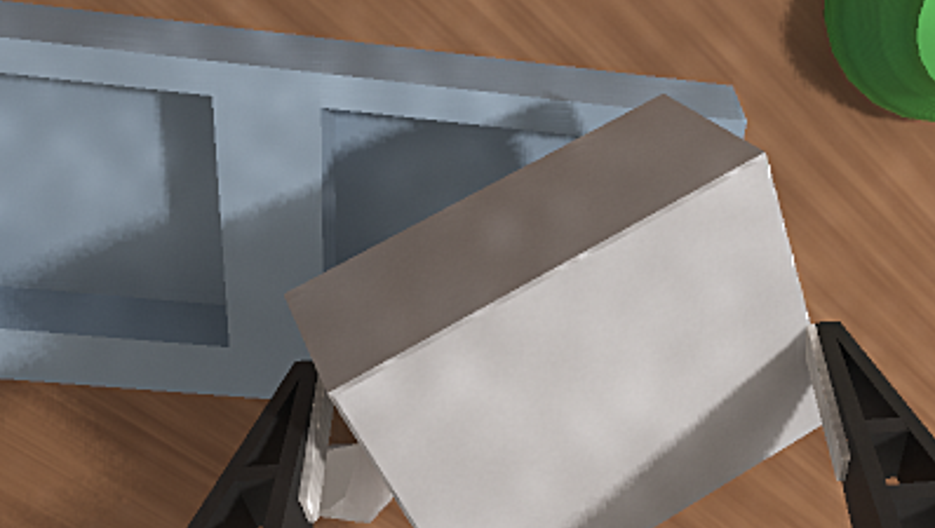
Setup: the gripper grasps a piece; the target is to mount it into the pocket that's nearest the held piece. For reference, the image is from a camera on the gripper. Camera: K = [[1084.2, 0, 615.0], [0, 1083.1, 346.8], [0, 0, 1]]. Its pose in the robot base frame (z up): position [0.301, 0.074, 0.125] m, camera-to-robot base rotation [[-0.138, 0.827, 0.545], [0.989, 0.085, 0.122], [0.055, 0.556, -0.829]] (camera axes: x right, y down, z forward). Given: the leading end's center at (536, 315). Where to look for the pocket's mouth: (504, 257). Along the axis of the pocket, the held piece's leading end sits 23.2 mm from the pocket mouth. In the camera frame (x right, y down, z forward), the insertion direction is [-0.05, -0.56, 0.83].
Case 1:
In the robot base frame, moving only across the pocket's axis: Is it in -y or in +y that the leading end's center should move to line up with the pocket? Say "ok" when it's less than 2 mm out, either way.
-y
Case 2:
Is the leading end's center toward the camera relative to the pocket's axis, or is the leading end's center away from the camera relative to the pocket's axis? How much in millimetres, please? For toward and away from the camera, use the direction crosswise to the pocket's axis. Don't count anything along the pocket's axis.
toward, 3.7 mm
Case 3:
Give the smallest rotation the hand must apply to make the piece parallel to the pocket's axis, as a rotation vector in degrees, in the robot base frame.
[21, 7, 0]
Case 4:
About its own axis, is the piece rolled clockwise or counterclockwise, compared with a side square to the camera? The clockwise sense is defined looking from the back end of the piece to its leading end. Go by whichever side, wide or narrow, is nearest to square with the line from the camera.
clockwise
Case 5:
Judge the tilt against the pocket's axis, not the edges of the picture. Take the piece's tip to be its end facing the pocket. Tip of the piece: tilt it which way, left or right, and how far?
21° to the right
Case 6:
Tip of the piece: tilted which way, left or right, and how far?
21° to the left
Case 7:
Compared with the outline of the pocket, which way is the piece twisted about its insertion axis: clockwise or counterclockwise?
It's twisted counterclockwise.
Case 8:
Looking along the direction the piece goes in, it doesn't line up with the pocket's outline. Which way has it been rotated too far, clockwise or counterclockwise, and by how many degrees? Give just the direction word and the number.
counterclockwise 27
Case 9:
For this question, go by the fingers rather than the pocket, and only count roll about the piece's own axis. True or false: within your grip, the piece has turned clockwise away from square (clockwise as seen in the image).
False
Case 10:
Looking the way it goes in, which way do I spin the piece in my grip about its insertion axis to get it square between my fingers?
Clockwise
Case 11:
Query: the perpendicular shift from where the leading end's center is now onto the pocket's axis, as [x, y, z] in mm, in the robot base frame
[4.0, -5.0, 0.0]
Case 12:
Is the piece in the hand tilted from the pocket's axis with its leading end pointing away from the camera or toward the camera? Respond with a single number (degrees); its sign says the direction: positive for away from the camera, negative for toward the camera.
6
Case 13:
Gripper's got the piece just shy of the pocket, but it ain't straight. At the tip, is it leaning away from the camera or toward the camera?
Away
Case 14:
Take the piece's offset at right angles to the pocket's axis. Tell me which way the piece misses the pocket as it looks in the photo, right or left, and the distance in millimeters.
Right, 5.2 millimeters
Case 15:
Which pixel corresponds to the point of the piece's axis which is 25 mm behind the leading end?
(610, 401)
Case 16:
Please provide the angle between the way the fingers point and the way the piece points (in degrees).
27 degrees
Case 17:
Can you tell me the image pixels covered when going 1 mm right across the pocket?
6.3
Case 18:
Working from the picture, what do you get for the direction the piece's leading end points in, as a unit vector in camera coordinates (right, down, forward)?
[-0.42, -0.45, 0.79]
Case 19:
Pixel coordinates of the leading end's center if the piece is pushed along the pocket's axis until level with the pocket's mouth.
(537, 238)
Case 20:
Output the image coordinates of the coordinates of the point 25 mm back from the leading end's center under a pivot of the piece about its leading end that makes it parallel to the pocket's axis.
(535, 424)
